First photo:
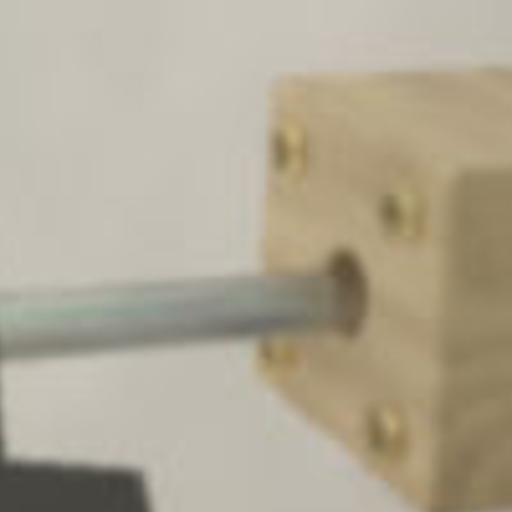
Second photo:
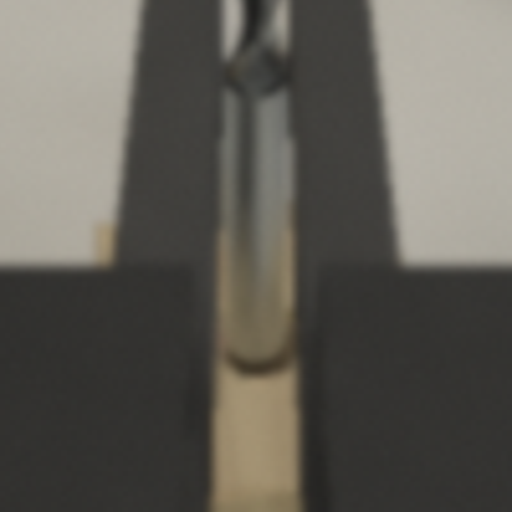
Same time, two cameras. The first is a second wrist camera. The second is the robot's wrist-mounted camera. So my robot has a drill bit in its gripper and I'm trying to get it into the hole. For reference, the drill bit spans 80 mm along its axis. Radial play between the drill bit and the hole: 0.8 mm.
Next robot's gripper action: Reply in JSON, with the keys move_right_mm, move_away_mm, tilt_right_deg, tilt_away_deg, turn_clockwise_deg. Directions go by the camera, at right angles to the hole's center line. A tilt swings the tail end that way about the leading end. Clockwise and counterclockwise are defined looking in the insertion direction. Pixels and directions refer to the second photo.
{"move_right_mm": 0.4, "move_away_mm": 1.1, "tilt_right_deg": 1, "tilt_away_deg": -2, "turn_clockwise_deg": 0}
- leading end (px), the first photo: [330, 301]
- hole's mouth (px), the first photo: [342, 289]
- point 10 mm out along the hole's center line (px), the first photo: [245, 298]
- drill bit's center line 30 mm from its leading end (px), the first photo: [19, 326]
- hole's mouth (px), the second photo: [259, 338]
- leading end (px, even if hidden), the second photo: [255, 336]
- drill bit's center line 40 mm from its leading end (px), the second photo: [255, 35]
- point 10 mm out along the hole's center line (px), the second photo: [260, 273]
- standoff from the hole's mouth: 0.002 m
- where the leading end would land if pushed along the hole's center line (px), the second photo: [255, 348]
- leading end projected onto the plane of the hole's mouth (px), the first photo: [348, 299]
